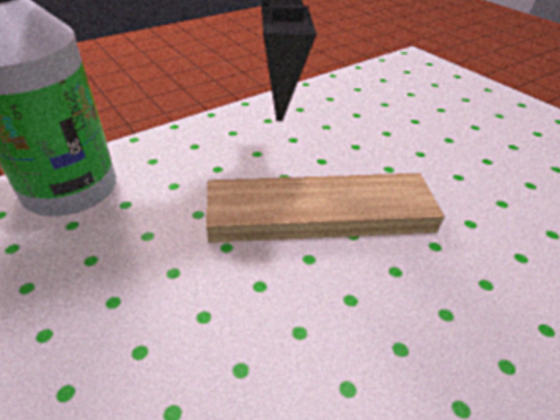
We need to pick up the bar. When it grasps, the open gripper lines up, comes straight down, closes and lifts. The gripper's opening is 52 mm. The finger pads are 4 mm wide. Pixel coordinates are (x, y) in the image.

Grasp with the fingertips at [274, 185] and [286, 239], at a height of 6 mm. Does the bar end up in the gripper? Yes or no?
Yes
